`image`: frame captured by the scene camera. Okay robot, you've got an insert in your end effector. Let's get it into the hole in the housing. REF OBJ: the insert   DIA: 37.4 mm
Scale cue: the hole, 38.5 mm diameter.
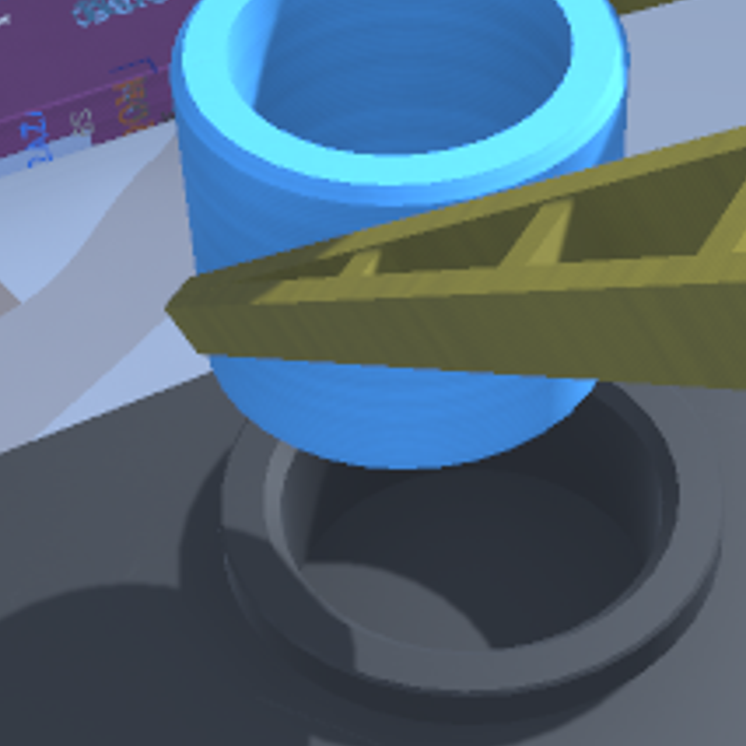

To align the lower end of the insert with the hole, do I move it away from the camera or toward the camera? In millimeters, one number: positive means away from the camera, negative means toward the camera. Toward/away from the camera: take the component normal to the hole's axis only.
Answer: 2

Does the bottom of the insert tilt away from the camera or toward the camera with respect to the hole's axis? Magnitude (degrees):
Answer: Toward, 1°

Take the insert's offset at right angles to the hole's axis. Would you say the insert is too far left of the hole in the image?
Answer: Yes

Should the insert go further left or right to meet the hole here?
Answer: right

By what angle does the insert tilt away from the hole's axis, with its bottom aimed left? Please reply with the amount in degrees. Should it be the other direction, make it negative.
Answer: 0

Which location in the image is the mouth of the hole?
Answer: x=470, y=489

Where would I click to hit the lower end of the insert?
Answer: x=409, y=318

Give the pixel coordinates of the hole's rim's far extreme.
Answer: x=464, y=353

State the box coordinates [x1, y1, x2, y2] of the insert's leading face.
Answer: [204, 186, 613, 467]

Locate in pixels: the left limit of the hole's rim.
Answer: x=279, y=496

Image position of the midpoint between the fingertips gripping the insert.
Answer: x=318, y=165

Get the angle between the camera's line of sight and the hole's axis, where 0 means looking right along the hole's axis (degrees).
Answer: 41°

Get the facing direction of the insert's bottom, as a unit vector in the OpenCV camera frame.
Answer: [0.03, 0.66, 0.75]

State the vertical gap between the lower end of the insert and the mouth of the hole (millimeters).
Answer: 26 mm

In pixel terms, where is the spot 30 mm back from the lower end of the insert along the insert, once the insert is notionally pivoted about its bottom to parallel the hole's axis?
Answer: x=395, y=52

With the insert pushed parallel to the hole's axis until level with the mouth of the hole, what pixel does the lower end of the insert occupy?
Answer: x=418, y=502
